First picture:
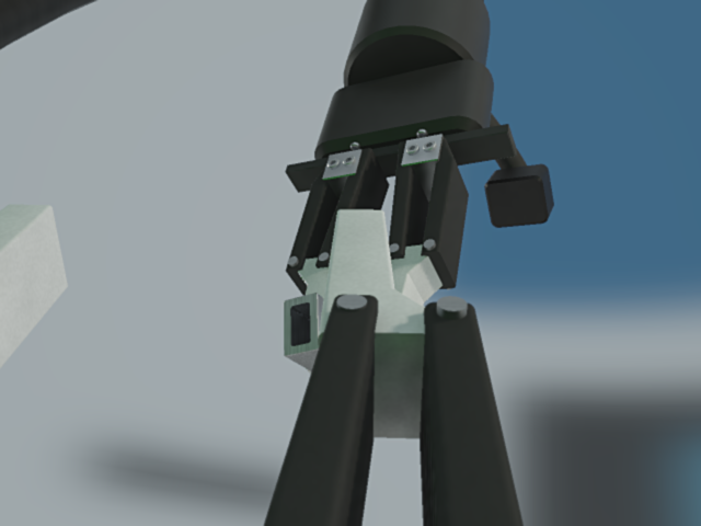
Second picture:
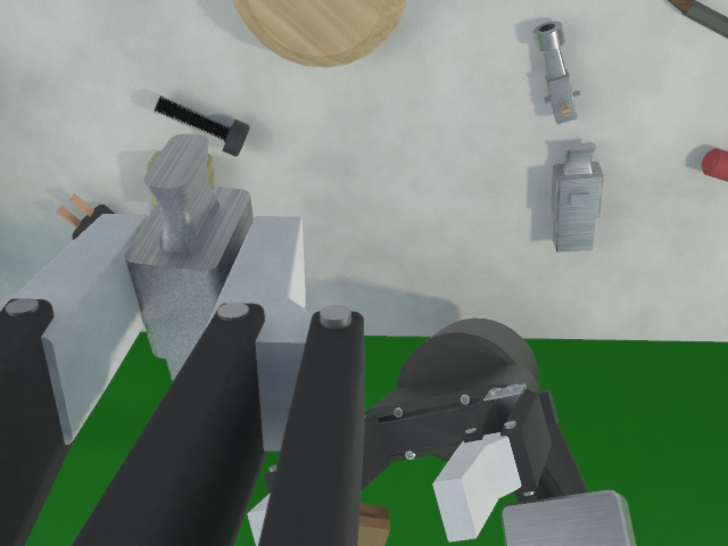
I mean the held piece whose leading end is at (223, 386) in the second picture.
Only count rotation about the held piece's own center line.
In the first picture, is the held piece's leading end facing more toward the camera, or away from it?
Toward
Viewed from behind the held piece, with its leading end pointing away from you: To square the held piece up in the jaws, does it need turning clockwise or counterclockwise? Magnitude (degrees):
Counterclockwise, 8°
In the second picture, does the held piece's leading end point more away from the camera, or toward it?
Away
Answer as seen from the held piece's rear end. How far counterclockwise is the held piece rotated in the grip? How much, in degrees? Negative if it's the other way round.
-8
